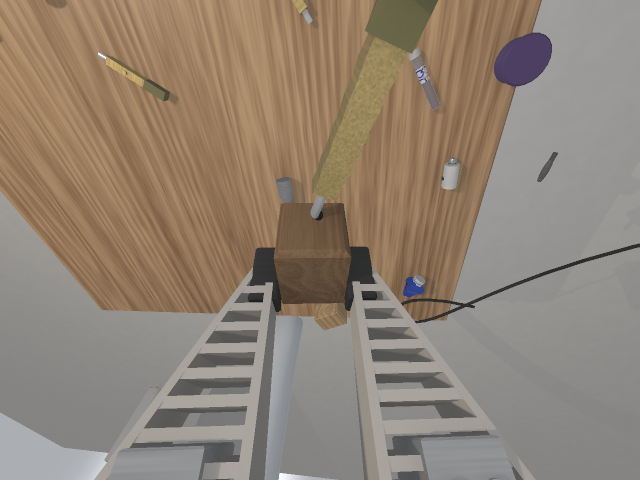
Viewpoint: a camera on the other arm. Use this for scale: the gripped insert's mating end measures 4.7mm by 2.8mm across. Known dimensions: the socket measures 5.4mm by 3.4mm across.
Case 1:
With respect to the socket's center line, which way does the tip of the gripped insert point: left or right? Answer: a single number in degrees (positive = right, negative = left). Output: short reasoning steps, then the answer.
Tip at [314, 213]
50 mm back along its center line: [395, 22]
If it were straight, that would be at [314, 3]
The difference has a component of 84.4 px right
At about 5.37 px/mm, that's 84.4 / 5.37 = 15.7 mm
Its rear end leans asin(15.7 / 50) = 18° that way, so its tip points left
Answer: -18

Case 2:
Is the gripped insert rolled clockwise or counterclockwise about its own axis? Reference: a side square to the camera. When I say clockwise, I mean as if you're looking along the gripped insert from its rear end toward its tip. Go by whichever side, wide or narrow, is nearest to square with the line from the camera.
Counterclockwise

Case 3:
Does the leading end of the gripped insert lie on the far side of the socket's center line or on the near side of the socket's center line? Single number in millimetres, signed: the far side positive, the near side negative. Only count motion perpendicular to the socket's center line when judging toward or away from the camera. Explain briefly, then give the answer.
Tip at [314, 213], socket at [317, 214]
Gap along the axis ≈ 0.6 mm
Pushed straight in, it lands at [314, 215]
Its miss has a component of 0.4 px to the near side
Scale that way ≈ 2.08 px/mm
Offset = 0.4 / 2.08 = 0.2 mm
Answer: -0.2

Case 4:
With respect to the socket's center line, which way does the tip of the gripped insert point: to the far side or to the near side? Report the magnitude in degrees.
Near side, 4°

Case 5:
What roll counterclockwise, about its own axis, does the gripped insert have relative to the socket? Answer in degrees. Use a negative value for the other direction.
0

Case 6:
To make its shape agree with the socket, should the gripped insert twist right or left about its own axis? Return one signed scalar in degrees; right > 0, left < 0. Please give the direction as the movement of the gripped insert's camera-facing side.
0
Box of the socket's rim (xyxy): [312, 209, 323, 220]
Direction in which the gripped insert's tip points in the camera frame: [-0.33, 0.69, 0.64]
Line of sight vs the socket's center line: 48°
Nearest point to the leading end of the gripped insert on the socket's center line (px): [317, 213]
